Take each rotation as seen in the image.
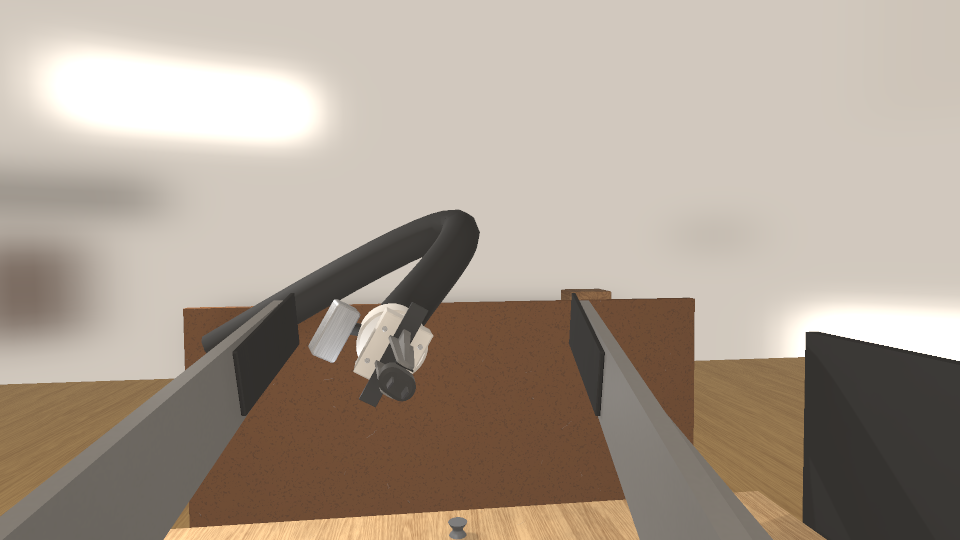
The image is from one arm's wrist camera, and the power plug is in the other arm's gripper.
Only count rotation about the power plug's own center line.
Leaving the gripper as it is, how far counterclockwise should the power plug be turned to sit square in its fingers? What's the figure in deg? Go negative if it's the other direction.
7

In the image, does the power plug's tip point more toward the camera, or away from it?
Toward
